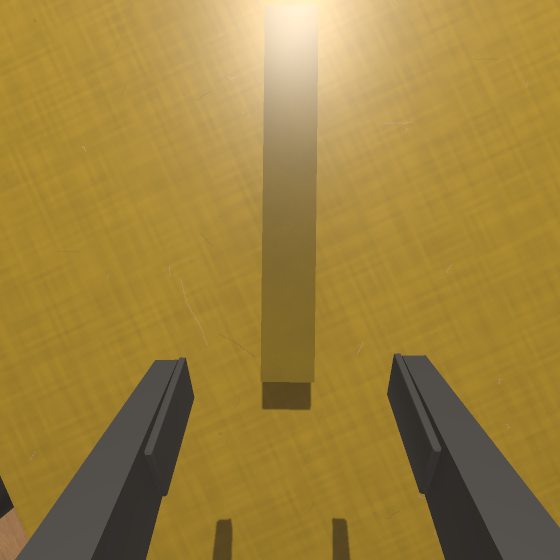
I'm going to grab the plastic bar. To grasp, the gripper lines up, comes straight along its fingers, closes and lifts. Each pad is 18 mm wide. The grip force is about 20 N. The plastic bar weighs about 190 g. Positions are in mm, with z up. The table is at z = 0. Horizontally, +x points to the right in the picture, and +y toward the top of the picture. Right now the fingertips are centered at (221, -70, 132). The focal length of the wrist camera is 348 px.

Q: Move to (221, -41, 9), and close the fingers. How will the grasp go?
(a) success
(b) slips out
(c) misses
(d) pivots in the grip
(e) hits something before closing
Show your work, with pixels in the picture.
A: Open fingertips: (242, 283) and (336, 281)
Their height above the table: 9 mm
Way in: clear.
The fingers overlap it by 27 mm from their tips.
Width at the pads: 33 mm
Once gripped, the pads press on it head-on.
Weight: about 190 g
Center of mass: (289, 198)
The pads can hold that.
Answer: a
